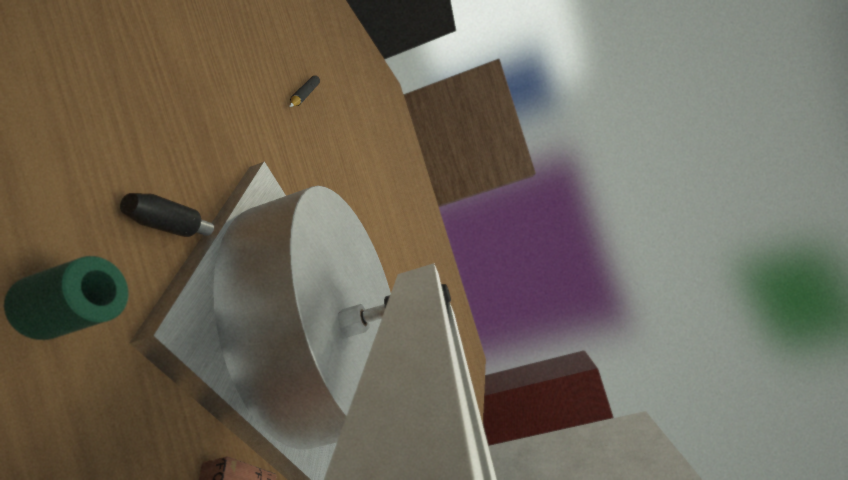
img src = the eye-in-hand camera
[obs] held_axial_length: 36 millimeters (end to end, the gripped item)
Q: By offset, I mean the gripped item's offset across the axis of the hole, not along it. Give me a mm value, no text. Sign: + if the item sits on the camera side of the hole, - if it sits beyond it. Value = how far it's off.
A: 5.3
